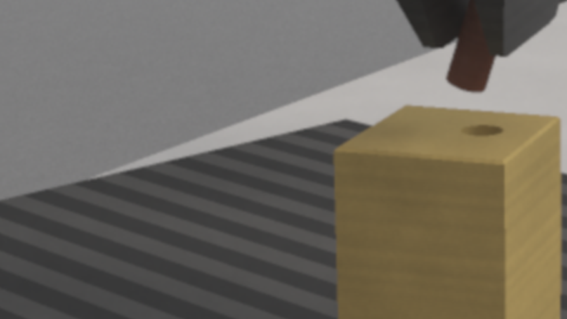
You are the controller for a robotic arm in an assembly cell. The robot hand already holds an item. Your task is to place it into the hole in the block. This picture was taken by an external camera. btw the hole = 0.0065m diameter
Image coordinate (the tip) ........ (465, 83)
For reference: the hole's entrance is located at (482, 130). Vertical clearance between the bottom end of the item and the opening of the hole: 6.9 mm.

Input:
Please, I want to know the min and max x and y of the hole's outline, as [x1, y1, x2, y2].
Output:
[460, 125, 503, 135]
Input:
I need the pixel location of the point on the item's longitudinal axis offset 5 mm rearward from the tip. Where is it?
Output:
(475, 53)
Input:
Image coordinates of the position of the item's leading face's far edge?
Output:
(466, 75)
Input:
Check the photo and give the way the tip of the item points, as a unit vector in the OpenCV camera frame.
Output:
[-0.31, 0.88, 0.36]
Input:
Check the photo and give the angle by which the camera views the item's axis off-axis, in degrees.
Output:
68
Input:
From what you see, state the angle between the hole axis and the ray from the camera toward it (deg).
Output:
76
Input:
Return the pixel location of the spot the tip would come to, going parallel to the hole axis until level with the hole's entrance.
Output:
(466, 128)
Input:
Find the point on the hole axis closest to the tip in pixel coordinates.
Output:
(481, 85)
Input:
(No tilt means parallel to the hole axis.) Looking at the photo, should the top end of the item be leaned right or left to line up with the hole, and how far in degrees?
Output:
Left, 16°
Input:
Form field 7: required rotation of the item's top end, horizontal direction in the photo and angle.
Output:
Left, 16°
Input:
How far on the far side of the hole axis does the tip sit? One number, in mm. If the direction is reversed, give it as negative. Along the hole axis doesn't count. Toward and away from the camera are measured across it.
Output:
+1.5
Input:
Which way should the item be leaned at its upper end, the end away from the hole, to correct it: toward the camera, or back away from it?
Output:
Back away from it
